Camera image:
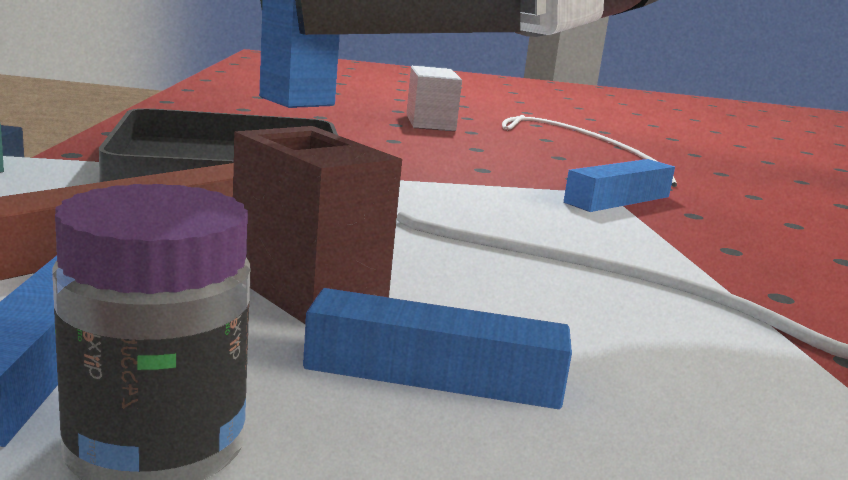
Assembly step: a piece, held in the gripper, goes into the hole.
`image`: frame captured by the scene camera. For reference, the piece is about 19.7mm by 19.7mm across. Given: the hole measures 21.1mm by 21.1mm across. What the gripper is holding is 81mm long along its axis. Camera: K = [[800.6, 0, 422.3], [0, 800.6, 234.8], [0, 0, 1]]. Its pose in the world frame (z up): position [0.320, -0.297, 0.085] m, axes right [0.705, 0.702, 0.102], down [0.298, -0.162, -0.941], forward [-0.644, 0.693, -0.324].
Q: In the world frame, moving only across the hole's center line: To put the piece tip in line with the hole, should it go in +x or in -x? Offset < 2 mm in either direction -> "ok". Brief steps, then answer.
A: Move right ≈ 3.2 mm, along [0.61, 0.79, 0.00]
Move away from the camera ≈ -1.1 mm, along [-0.79, 0.61, 0.00]
x: 3.2 × 0.61 + -1.1 × -0.79 = 2.8 mm
So: +x

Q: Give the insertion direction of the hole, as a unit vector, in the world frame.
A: [0.00, 0.00, -1.00]

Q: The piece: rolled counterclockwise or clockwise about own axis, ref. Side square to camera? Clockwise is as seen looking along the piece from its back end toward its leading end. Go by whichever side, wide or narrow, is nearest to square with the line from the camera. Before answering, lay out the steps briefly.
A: Across its leading end, its midline runs from [275, 103] to [317, 101]
Square to the camera, that would run from [271, 100] to [322, 104]
So it's rolled about 33° counterclockwise
So: counterclockwise

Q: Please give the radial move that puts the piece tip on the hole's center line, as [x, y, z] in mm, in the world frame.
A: [2.8, 1.9, 0.0]

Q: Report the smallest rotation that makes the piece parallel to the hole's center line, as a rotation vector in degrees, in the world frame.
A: [0, 0, 0]

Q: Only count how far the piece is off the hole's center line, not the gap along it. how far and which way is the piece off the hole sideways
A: 3.2 mm left

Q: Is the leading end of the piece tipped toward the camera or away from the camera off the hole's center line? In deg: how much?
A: 0 degrees
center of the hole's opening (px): [303, 139]
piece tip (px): [296, 102]
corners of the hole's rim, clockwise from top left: [263, 135], [310, 131], [344, 144], [296, 148]
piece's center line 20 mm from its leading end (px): [299, 46]
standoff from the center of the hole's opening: 13.5 mm
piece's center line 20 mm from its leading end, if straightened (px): [299, 46]
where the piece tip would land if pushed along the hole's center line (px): [295, 138]
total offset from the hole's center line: 3.4 mm
